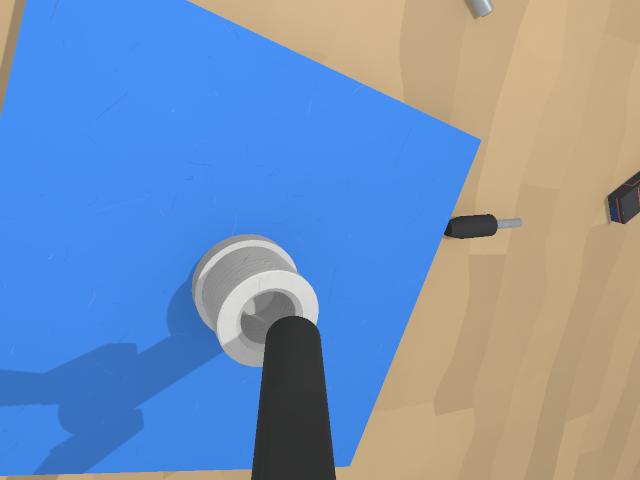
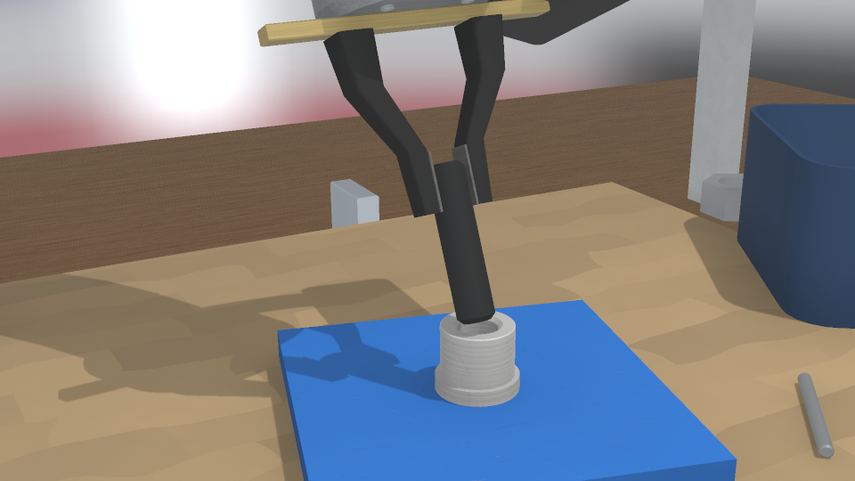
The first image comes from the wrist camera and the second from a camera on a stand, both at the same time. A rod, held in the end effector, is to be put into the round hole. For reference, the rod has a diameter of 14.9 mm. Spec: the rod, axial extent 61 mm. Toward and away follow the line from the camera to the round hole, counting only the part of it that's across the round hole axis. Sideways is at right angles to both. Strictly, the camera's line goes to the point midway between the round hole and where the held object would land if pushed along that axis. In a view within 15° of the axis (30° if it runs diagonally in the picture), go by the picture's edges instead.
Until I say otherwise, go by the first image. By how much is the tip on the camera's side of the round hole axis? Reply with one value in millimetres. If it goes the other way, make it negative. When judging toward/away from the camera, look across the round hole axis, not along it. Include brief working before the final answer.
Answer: The first image: tip at (293, 336), round hole at (270, 320)
The second image: tip at (477, 321), round hole at (477, 323)
Let g be the gap along the axis, d the offset away from the first image's camera, and s the offset to the right in the first image
s ≈ 2.4 mm
In the first image it looks 7.1 mm out along the axis: 0.55 g + 0.83 d - 0.01 s = 7.1
In the second image it looks 1.0 mm out along the axis: 0.91 g - 0.38 d - 0.16 s = 1.0
Solving: g = 4.0 mm, d = 5.9 mm
So: -5.9
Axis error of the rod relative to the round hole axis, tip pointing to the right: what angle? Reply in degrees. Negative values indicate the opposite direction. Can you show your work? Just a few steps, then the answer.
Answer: Tip at (293, 336)
20 mm back along its center line: (293, 381)
If it were straight, that would be at (323, 376)
The difference has a component of 27.1 px to the left
At about 4.33 px/mm, that's 27.1 / 4.33 = 6.3 mm
Its tail end leans asin(6.3 / 20) = 18° that way, so its tip points to the right
So: 18
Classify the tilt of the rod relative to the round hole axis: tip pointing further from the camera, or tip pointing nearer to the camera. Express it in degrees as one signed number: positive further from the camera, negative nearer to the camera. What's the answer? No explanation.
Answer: 11
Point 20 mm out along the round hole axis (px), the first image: (297, 358)
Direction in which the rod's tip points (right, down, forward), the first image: [-0.06, -0.33, 0.94]
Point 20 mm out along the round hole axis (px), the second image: (478, 275)
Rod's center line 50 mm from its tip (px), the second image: (449, 191)
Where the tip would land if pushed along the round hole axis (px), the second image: (477, 330)
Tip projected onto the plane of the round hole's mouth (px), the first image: (288, 329)
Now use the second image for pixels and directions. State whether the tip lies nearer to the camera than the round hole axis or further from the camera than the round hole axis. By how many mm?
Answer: Nearer, 6.4 mm
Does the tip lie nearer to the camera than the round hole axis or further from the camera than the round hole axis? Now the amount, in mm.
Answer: Nearer, 6.4 mm
